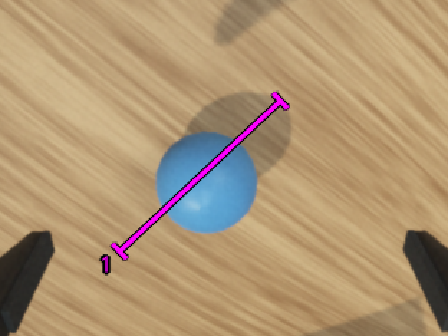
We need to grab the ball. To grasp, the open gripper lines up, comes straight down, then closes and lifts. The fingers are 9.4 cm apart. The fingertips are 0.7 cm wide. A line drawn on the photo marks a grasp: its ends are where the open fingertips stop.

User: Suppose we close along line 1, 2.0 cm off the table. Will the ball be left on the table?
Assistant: No.
